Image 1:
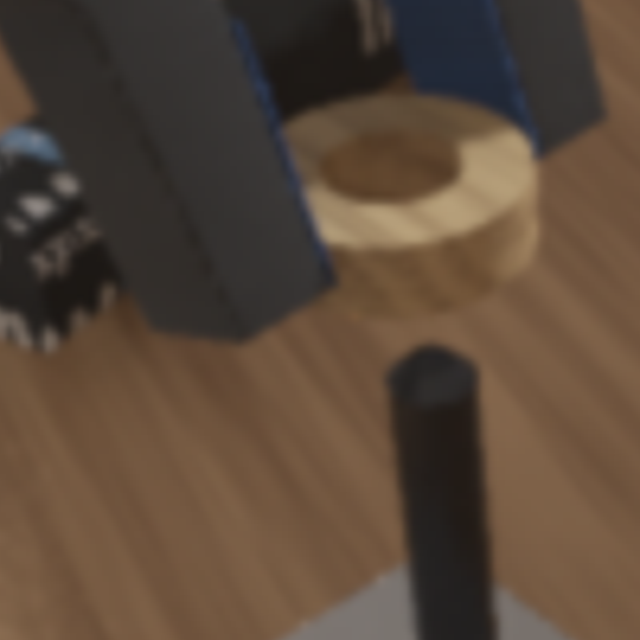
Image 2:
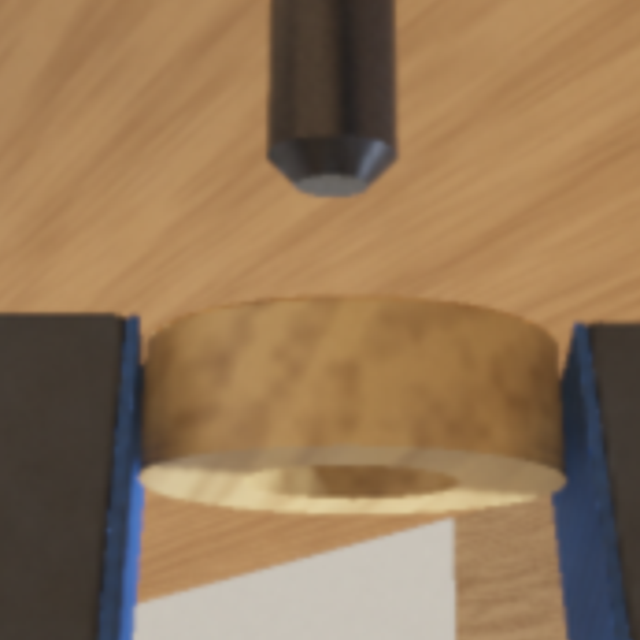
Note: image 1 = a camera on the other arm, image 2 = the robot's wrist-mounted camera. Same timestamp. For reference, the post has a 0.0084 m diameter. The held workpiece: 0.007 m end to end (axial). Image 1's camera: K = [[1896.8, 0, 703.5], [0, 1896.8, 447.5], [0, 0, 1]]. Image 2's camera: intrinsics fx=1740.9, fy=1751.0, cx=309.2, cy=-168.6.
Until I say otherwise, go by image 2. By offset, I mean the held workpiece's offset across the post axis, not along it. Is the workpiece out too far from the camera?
No
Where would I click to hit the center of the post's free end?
(332, 186)
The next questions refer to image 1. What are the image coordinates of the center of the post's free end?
(430, 358)
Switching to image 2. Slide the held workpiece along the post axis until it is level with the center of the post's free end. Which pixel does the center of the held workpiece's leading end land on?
(351, 168)
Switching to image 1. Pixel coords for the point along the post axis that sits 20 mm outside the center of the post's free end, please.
(411, 164)
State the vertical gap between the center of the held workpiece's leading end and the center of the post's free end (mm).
10.5 mm
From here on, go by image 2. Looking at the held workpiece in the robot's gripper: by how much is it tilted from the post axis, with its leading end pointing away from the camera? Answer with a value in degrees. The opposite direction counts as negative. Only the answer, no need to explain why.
0
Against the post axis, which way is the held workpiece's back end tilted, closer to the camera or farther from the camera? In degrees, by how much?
0 degrees
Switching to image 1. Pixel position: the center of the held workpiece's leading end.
(399, 241)
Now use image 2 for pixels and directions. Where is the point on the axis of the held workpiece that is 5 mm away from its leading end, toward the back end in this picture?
(351, 436)
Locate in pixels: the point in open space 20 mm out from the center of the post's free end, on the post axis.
(331, 531)
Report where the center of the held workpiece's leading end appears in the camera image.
(351, 345)
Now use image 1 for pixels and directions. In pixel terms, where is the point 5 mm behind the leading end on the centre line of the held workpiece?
(393, 191)
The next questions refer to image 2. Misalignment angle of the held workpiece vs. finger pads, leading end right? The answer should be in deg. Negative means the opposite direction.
0
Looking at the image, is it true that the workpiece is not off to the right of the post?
No
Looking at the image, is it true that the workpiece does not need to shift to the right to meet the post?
Yes
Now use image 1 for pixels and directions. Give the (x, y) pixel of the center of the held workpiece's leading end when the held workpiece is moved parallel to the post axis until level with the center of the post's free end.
(409, 338)
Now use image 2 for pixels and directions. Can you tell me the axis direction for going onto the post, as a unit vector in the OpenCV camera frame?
[0.01, -0.88, 0.48]
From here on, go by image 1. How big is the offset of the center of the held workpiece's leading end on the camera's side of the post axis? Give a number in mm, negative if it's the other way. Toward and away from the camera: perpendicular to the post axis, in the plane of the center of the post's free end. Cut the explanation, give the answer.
-3.3
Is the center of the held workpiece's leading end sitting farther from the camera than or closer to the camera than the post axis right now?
Farther
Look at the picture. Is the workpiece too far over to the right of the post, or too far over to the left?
left
